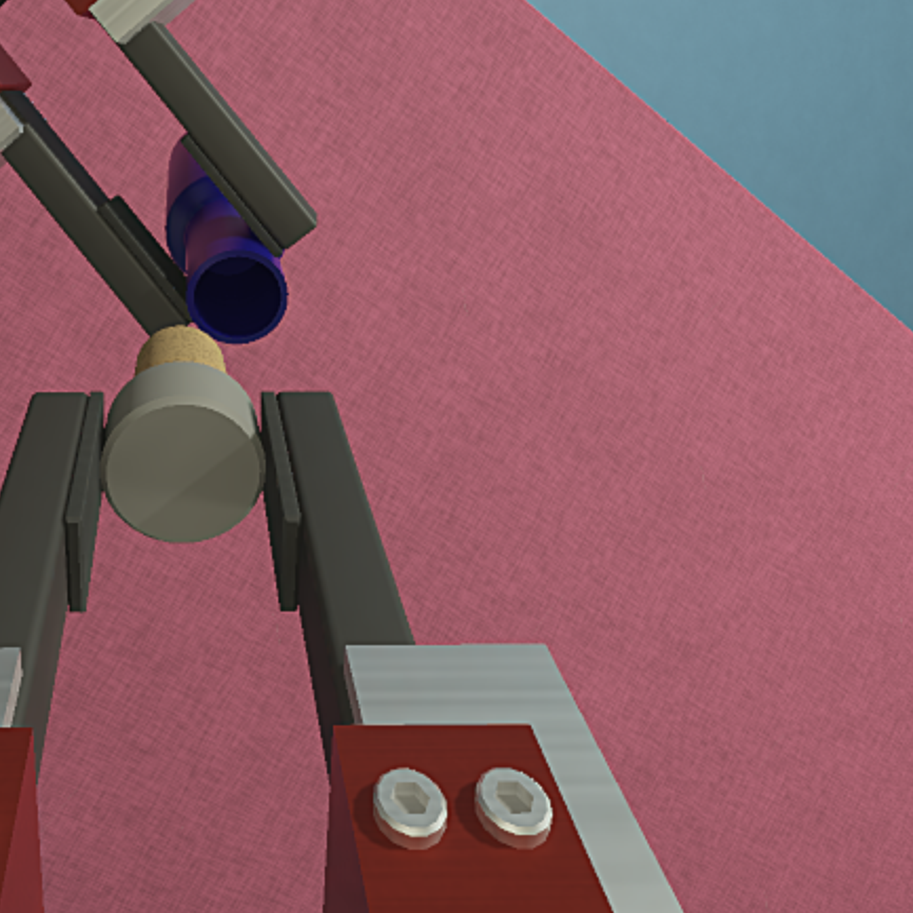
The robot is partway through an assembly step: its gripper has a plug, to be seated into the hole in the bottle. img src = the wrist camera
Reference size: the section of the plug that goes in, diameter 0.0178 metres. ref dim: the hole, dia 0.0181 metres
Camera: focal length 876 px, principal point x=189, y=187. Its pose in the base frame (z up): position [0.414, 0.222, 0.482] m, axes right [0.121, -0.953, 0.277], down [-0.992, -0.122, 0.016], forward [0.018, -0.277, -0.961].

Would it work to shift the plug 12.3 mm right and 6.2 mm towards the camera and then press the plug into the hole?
No. Swing the plug's tail end 2 deg away from the camera, pivoting on its tip. Then make that move, and push it straight in.

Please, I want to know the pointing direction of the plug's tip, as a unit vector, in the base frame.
[0.25, -0.22, -0.94]

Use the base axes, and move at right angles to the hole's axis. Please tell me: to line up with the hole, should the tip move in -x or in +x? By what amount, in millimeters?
+x, 8.2 mm

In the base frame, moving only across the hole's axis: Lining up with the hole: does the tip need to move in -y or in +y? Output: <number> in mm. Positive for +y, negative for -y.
-9.9

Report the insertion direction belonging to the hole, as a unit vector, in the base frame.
[0.29, -0.22, -0.93]

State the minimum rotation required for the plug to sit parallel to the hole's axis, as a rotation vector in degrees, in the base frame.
[-1, -2, 0]

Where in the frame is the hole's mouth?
x=237, y=297

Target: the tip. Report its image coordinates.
x=179, y=367

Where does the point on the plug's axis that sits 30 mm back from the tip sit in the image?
x=182, y=451

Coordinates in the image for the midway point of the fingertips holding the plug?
x=182, y=429

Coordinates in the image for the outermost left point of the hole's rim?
x=193, y=301

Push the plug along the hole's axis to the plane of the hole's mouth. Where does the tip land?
x=180, y=329
